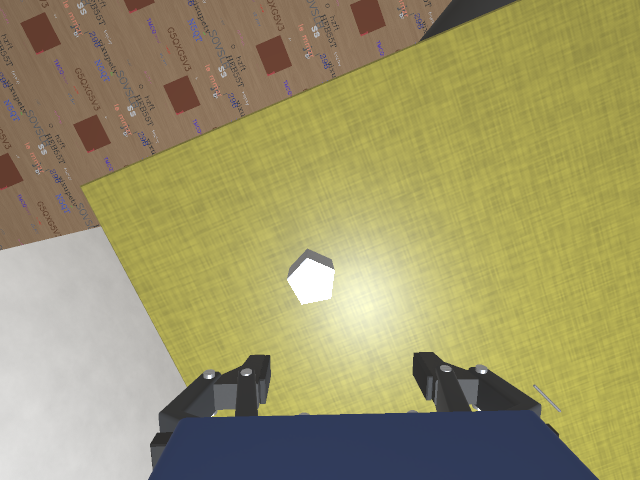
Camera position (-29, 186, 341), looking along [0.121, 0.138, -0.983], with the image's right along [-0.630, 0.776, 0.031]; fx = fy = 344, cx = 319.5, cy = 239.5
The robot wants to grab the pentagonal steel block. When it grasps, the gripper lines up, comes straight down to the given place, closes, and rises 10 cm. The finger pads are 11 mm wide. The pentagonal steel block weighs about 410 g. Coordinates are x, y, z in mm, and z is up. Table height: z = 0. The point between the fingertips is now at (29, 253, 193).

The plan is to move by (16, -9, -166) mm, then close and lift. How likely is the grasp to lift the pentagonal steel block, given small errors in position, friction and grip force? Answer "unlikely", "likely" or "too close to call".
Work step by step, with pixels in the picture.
Open fingertips: (272, 277) and (343, 277)
Their height above the table: 26 mm
Way in: clear.
The fingers overlap it by 15 mm from their tips.
Width at the pads: 41 mm
Once gripped, the pads press on it head-on.
Weight: about 410 g
Center of mass: (312, 275), 3 mm horizontally from the middle of where it's gripped
The pads can hold that.
Answer: likely
